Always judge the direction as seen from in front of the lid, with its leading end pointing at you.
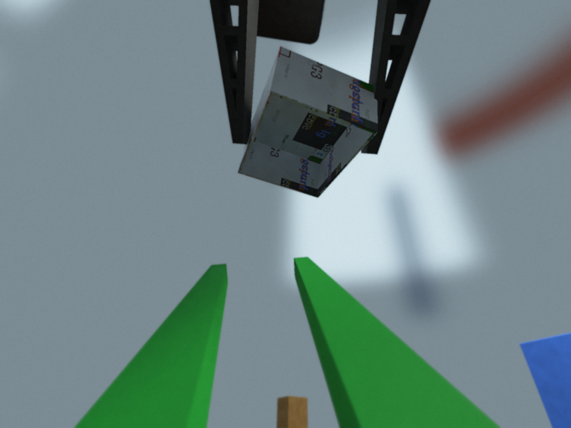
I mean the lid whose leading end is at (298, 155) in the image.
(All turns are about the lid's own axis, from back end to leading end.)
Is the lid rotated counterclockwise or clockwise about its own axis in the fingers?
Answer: clockwise

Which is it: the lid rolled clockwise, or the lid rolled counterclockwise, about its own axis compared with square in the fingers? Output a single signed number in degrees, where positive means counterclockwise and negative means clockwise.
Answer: -20
